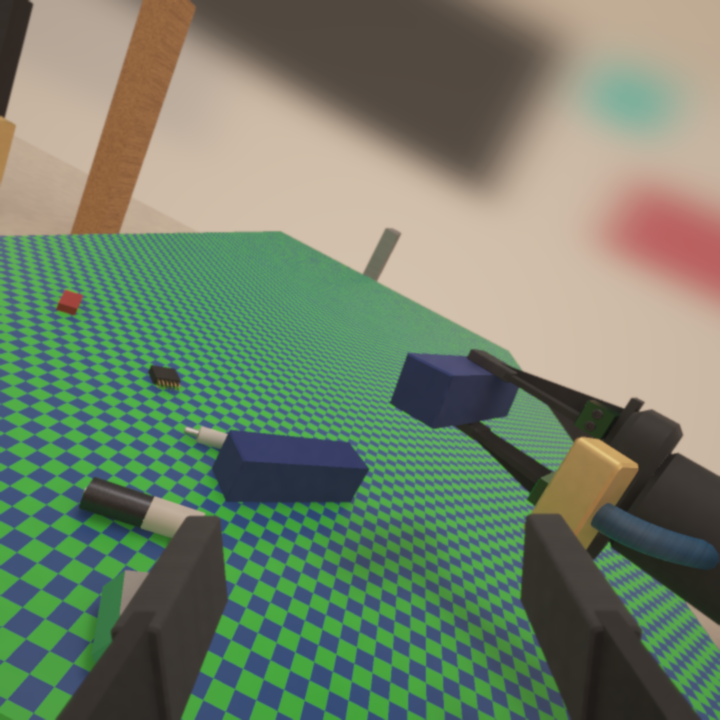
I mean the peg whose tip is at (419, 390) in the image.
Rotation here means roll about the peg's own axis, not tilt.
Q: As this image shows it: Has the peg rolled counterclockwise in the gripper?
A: yes
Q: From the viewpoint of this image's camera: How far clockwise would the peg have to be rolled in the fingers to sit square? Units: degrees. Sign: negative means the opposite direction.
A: 6
